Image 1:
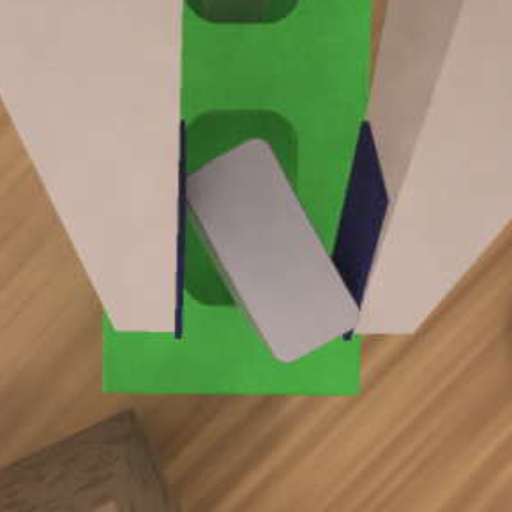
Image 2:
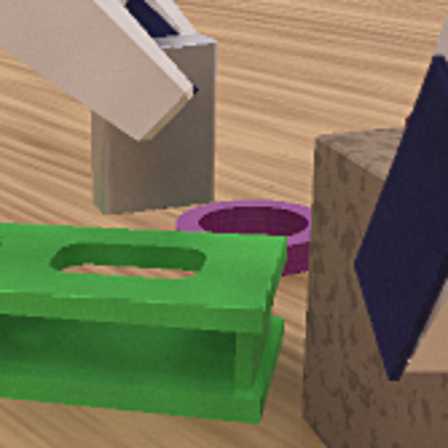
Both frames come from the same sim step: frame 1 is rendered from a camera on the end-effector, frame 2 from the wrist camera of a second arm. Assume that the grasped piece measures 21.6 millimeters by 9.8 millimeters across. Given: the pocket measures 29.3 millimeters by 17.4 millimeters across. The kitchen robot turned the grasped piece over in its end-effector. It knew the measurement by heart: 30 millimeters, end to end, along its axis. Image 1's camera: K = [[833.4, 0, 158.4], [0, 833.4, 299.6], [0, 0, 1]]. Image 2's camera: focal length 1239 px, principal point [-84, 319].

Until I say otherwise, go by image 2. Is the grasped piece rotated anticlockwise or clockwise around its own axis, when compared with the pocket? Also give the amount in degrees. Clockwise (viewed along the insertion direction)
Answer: 30° anticlockwise
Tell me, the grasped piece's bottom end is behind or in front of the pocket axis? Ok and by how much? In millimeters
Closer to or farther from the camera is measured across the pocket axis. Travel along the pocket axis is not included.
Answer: 1 mm in front
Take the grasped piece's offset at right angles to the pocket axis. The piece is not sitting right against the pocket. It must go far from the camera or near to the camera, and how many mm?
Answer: Far from the camera, by 1 mm.
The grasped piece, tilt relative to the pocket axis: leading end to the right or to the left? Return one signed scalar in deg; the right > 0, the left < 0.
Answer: 0
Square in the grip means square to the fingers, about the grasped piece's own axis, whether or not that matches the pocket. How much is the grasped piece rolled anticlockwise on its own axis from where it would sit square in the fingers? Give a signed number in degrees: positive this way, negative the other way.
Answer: 30
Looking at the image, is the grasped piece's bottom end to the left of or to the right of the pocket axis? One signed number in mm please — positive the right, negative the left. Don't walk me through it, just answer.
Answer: 5
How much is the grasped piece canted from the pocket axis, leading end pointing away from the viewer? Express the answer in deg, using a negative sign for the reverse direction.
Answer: 0
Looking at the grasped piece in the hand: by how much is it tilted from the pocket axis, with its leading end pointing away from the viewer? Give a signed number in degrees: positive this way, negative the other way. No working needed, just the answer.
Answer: 0
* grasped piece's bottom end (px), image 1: [244, 244]
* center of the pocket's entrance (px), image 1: [238, 209]
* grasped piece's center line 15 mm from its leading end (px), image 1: [255, 247]
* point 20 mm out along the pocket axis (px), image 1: [251, 206]
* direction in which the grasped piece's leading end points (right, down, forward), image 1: [0.01, -0.09, 1.00]
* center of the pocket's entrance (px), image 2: [127, 259]
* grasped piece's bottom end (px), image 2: [152, 202]
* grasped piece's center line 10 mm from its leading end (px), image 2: [152, 150]
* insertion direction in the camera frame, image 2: [0.07, 0.92, 0.38]
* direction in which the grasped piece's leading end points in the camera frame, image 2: [0.07, 0.92, 0.38]
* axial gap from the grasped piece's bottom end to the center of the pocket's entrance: 12 mm
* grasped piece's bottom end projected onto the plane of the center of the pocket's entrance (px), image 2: [152, 261]
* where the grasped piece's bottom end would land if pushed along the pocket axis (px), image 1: [236, 242]
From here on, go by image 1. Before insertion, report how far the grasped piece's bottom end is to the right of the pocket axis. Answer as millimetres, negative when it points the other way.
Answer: 0
